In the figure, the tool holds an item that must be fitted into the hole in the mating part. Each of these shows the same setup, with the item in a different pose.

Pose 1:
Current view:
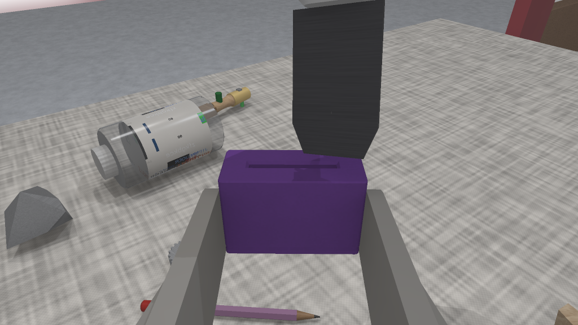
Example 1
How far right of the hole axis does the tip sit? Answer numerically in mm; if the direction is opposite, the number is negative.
10.7
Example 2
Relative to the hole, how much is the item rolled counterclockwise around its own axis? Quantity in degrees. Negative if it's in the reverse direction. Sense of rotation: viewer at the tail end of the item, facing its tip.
-30
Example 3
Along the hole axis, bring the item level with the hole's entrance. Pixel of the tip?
(331, 175)
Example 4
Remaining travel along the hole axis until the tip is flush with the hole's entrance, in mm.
6.1 mm

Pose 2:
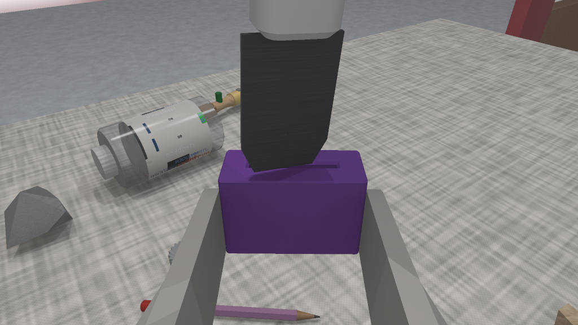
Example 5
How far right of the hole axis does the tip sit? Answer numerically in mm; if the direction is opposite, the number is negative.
-2.6
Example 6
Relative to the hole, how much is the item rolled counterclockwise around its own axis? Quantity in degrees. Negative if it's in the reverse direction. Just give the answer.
20
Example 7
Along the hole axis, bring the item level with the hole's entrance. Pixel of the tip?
(283, 169)
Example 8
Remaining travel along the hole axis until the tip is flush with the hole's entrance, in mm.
0.7 mm

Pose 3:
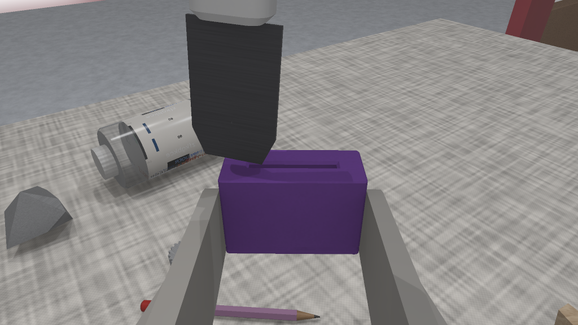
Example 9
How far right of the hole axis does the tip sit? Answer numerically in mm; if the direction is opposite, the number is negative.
-16.6
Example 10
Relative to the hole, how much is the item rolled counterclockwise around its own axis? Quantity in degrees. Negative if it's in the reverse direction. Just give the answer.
-14
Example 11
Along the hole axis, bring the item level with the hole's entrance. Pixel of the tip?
(233, 163)
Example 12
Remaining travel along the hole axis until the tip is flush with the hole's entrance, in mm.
1.7 mm
